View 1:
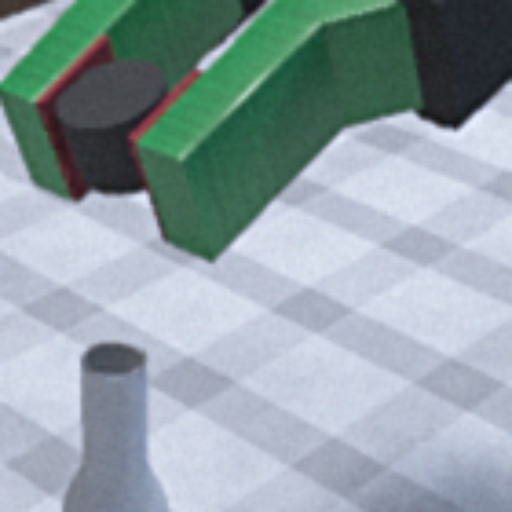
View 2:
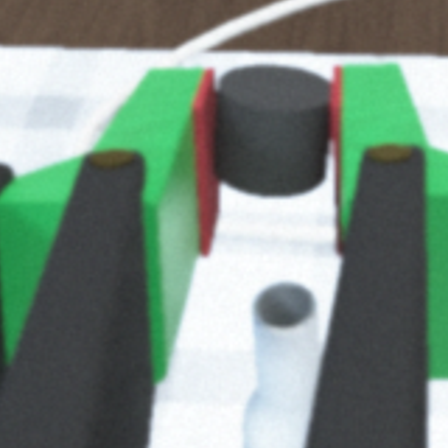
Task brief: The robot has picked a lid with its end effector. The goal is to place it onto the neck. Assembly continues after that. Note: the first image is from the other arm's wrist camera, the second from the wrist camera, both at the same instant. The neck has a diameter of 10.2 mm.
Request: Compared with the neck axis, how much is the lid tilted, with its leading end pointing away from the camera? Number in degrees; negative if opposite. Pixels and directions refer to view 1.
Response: 9

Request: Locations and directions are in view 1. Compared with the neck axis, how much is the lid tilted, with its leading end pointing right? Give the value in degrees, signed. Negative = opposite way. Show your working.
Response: Leading end at (135, 162)
10 mm back along its center line: (114, 106)
If it were straight, that would be at (135, 98)
The difference has a component of 20.4 px left
At about 7.19 px/mm, that's 20.4 / 7.19 = 2.8 mm
Its tail end leans asin(2.8 / 10) = 16° that way, so its leading end points right
So: 16

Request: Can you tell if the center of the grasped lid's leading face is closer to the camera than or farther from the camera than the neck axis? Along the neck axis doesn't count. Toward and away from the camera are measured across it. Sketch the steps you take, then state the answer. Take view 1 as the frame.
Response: View 1: leading end at (135, 162), neck at (114, 359)
View 2: leading end at (269, 171), neck at (283, 305)
Let g be the gap along the axis, d the offset away from view 1's camera, and s the offset to the right in view 1
s ≈ 3.1 mm
In view 1 it looks 27.7 mm out along the axis: 0.82 g + 0.57 d = 27.7
In view 2 it looks 17.1 mm out along the axis: 0.65 g - 0.61 d - 0.45 s = 17.1
Solving: g = 31.5 mm, d = 3.3 mm
So: farther

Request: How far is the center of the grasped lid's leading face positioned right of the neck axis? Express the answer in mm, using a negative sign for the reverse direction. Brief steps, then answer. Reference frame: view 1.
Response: Leading end at (135, 162), neck at (114, 359)
Gap along the axis ≈ 31.4 mm
Pushed straight on, it lands at (135, 346)
Its miss has a component of 20.9 px right
Scale that way ≈ 6.71 px/mm
Offset = 20.9 / 6.71 = 3.1 mm
So: 3.1
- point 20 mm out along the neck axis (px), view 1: (113, 242)
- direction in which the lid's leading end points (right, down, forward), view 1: [0.31, 0.79, 0.53]
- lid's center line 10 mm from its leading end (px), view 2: (275, 102)
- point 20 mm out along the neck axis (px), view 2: (276, 209)
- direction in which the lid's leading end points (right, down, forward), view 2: [-0.09, 0.96, 0.26]
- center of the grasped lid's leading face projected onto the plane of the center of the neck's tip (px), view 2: (281, 330)

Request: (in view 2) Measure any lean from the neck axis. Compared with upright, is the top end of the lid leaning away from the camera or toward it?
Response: away

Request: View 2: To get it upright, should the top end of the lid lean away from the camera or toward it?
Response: toward
